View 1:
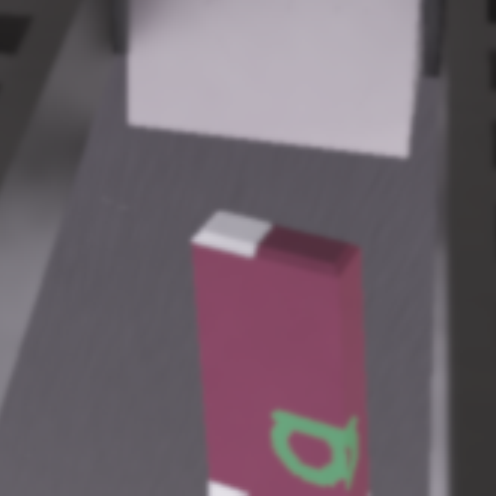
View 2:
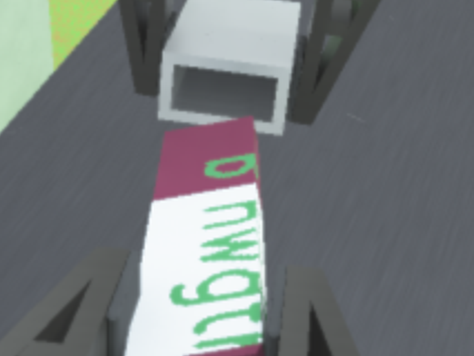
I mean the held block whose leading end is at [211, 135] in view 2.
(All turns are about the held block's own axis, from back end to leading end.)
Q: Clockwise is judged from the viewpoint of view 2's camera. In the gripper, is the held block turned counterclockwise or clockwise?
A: counterclockwise
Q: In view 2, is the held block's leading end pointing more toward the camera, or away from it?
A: away
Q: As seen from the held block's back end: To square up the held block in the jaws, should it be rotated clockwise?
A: yes
